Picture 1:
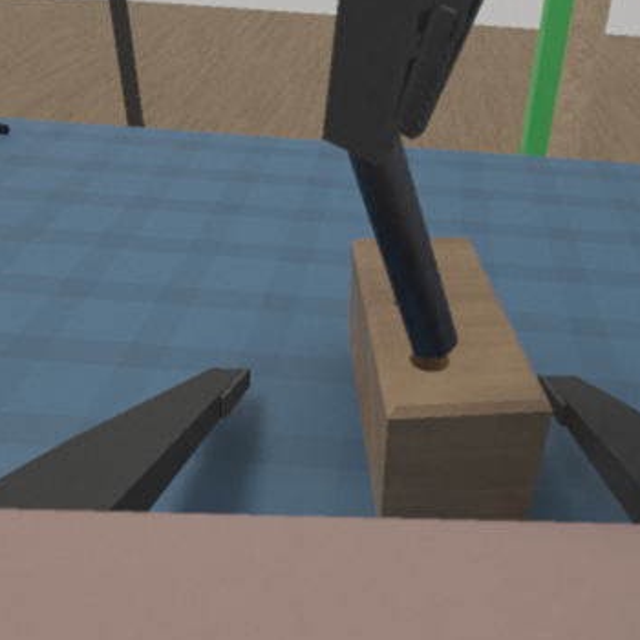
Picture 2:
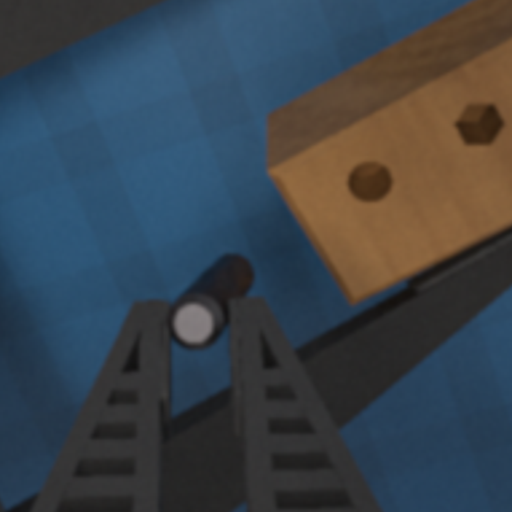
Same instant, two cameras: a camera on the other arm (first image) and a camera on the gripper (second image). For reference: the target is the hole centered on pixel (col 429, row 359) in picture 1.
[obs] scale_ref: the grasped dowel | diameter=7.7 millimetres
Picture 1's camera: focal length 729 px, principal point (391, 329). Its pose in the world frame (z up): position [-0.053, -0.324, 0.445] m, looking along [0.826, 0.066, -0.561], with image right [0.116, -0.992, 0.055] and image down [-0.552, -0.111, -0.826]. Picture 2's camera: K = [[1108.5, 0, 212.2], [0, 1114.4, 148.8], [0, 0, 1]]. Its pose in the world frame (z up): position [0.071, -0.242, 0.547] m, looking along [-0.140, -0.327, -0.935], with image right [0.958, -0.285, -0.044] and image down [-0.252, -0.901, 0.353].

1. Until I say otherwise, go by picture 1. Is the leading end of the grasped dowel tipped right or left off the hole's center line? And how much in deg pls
19° right
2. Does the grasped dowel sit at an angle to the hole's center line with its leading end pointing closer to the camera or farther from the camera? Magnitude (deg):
0°
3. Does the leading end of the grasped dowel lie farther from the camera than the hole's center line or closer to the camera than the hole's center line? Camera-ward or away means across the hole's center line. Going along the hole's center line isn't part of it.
Closer
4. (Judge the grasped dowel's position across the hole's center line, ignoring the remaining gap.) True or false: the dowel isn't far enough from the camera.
True
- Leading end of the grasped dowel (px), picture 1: (437, 351)
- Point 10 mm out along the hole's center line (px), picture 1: (433, 319)
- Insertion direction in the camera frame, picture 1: [-0.06, 0.83, 0.56]
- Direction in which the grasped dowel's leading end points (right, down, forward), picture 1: [0.28, 0.82, 0.51]
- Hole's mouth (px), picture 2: (370, 182)
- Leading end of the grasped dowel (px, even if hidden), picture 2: (233, 274)
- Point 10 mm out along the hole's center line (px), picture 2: (375, 203)
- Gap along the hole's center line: 21.1 mm
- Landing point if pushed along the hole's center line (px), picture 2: (236, 222)
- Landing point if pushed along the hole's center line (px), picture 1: (426, 447)
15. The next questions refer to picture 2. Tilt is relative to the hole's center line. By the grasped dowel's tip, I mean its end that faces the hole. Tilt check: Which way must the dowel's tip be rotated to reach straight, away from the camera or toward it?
The tip must be rotated 19° toward the camera.
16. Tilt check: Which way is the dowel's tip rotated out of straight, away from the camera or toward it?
The tip is rotated 19° away from the camera.
